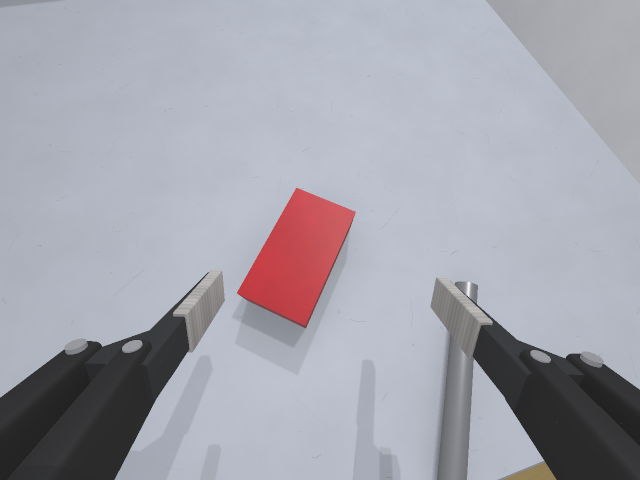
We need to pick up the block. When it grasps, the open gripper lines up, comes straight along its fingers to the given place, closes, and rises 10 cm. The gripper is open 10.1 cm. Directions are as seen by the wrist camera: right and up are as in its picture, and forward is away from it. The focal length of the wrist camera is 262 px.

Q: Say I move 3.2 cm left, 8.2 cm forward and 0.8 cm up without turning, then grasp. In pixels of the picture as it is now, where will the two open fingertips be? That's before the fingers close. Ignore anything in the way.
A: (221, 257) and (348, 262)

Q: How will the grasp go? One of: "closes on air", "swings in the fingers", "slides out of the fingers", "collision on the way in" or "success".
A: success

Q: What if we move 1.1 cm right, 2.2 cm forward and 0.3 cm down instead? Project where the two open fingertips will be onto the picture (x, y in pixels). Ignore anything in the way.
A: (257, 283) and (434, 289)

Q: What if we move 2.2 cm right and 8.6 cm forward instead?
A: (290, 267) and (414, 271)

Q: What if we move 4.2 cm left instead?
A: (135, 285) and (346, 292)

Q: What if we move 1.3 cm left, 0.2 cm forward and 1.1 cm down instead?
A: (198, 308) and (404, 314)

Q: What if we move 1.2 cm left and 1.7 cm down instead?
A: (198, 320) and (408, 326)

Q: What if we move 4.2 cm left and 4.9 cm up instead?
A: (134, 182) and (345, 191)
